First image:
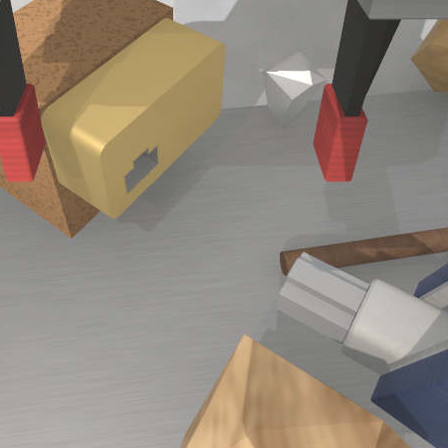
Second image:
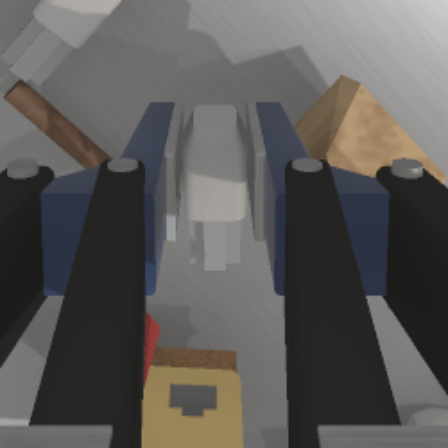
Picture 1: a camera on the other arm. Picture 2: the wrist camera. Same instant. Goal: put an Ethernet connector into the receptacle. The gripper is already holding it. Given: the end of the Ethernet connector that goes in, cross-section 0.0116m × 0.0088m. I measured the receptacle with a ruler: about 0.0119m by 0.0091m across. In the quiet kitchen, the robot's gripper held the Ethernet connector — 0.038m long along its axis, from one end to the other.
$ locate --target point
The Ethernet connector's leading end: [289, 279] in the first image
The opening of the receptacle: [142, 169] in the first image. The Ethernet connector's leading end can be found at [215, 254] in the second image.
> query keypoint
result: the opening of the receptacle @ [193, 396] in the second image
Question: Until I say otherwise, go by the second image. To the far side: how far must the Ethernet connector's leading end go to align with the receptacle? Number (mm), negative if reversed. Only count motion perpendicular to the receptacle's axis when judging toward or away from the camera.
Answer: -3.0

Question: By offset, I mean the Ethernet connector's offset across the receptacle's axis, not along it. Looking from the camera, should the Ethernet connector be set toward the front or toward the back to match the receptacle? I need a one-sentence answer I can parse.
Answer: It should be set toward the front.

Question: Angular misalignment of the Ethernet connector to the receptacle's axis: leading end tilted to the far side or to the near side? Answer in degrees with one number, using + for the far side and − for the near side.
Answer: 3

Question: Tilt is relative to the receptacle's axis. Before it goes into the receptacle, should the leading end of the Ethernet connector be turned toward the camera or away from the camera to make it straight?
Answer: toward

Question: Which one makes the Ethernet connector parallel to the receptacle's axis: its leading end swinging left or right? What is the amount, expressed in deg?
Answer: Left, 4°

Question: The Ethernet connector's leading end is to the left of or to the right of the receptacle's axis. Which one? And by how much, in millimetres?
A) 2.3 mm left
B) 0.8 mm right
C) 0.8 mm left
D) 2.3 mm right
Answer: D

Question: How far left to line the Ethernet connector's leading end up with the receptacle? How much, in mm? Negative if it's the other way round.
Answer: 2.3
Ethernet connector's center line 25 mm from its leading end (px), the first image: [405, 340]
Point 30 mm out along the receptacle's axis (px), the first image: [246, 233]
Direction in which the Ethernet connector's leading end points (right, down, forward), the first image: [-0.83, -0.40, 0.39]
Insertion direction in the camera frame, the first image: [-0.79, -0.47, 0.39]
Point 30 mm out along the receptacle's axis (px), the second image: [200, 304]
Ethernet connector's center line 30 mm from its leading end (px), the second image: [215, 147]
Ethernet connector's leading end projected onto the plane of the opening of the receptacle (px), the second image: [203, 387]
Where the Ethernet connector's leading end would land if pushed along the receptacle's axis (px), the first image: [136, 183]

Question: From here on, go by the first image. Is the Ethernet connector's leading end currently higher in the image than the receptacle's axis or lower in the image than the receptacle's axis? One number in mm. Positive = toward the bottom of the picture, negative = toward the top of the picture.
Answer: 3.5

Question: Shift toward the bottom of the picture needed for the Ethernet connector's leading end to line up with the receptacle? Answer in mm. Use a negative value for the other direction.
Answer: -3.5
